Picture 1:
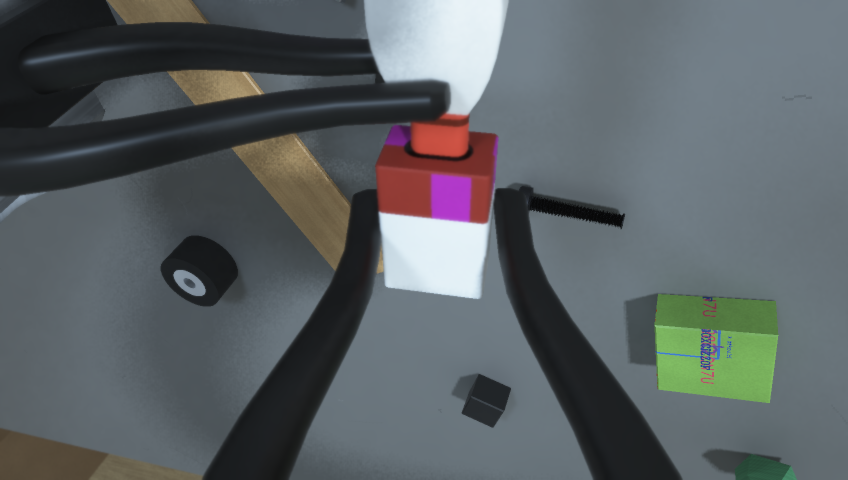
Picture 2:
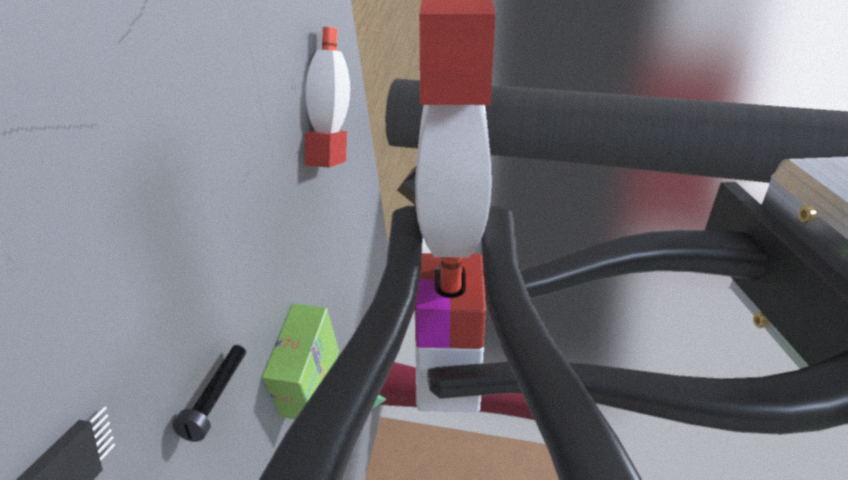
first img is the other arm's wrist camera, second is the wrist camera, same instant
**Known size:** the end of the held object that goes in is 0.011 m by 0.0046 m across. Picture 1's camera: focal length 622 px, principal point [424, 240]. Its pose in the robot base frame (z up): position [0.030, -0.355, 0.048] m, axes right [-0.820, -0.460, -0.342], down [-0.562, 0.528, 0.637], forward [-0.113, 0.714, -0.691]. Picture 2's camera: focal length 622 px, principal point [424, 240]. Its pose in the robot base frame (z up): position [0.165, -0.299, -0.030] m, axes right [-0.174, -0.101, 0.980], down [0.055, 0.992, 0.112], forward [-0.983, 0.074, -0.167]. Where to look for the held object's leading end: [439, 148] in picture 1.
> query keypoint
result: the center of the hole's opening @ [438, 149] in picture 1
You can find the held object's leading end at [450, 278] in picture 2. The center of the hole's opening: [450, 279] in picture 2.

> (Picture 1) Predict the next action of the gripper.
It's lined up and straight, so slide it straight in.
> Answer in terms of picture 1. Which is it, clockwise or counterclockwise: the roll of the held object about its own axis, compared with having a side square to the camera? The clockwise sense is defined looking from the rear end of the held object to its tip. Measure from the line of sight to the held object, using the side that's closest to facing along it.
Clockwise
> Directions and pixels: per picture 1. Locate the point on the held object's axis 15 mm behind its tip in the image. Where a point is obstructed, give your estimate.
[439, 77]
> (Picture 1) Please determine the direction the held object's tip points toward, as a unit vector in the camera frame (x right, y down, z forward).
[0.02, 0.74, 0.67]
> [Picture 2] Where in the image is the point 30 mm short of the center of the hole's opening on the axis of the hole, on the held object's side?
[452, 162]
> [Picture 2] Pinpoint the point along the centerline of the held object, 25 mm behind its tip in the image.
[452, 183]
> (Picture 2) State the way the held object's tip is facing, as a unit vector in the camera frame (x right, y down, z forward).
[0.01, 0.83, 0.56]
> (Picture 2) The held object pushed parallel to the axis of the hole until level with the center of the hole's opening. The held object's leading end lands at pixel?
[450, 279]
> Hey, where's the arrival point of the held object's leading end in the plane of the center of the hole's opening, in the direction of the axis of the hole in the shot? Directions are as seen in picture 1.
[439, 149]
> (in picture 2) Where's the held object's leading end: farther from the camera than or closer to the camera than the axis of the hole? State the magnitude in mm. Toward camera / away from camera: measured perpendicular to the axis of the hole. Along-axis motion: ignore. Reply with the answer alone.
0 mm
